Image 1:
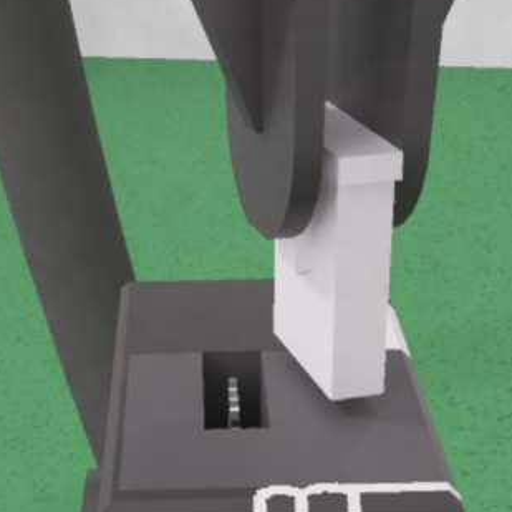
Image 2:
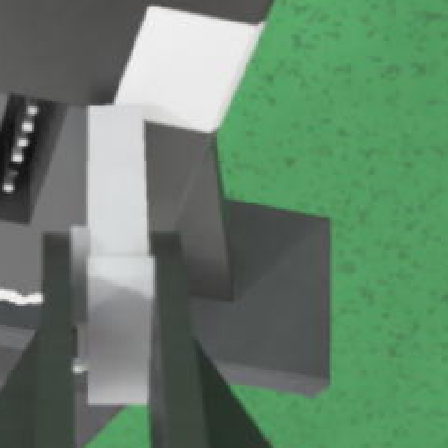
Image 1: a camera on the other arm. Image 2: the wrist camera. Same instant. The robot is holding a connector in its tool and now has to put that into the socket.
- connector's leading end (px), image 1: (326, 364)
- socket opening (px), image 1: (234, 387)
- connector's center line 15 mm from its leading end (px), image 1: (331, 190)
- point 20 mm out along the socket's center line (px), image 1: (231, 148)
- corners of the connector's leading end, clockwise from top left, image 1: (274, 335), (321, 329), (382, 396), (331, 403)
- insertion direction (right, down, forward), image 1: [0.01, 0.85, 0.53]
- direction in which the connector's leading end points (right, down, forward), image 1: [0.01, 0.85, 0.53]
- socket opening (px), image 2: (19, 162)
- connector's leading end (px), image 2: (113, 165)
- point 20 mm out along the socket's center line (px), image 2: (15, 338)
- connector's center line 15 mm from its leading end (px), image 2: (117, 296)
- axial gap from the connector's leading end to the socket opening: 1 mm
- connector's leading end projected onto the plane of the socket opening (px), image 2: (113, 158)
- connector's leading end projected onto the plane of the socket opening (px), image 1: (325, 374)
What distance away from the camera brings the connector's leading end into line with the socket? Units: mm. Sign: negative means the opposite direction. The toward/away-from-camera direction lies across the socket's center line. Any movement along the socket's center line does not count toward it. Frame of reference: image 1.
-3
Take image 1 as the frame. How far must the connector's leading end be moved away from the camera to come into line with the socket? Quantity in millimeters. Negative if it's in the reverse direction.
-3
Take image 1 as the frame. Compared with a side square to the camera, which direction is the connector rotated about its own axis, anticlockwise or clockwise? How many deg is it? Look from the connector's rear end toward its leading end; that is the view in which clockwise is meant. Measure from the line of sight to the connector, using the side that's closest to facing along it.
anticlockwise, 20°
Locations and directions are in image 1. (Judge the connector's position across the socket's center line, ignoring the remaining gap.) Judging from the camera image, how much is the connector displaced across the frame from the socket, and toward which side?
8 mm toward the right
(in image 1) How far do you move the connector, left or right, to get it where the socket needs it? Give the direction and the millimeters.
8 mm left
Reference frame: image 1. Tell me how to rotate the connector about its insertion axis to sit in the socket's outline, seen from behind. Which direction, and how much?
Clockwise, 15 degrees
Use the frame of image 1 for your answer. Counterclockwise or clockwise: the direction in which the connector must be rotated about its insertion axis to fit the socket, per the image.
clockwise
